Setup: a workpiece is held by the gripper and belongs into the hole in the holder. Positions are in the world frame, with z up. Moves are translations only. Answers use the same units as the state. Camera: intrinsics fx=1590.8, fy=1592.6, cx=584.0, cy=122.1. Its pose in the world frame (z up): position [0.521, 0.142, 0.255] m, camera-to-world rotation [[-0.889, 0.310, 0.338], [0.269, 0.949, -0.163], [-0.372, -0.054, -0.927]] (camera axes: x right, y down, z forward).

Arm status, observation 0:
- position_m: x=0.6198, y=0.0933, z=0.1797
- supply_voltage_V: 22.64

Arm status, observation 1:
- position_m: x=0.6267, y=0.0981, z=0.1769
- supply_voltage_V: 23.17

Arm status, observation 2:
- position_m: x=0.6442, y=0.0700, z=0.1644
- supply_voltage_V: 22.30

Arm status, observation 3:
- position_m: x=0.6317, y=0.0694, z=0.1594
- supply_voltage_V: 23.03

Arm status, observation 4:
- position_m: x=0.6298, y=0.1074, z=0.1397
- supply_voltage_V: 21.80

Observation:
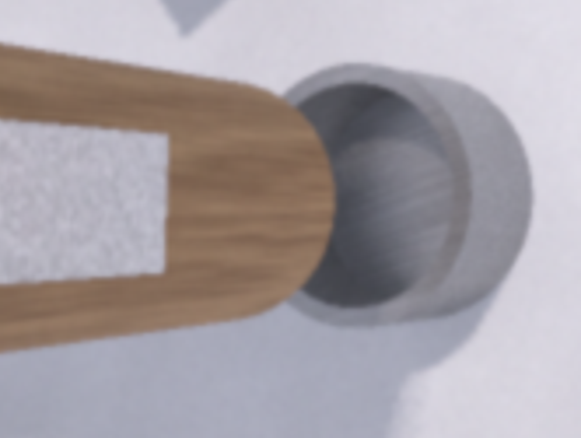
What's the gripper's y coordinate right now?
0.1074 m
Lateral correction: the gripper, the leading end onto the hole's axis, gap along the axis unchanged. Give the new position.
x=0.6271, y=0.1071, z=0.1397
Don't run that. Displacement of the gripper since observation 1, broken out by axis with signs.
x=0.0031, y=0.0093, z=-0.0372
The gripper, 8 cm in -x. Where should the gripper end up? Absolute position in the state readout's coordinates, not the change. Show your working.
Now at x=0.6298, y=0.1074, z=0.1397
Move by x=-0.0800, y=0.0000, z=0.0000
x: 0.6298 - 0.0800 = 0.5498
y: 0.1074 + 0.0000 = 0.1074
z: 0.1397 + 0.0000 = 0.1397
So: x=0.5498, y=0.1074, z=0.1397
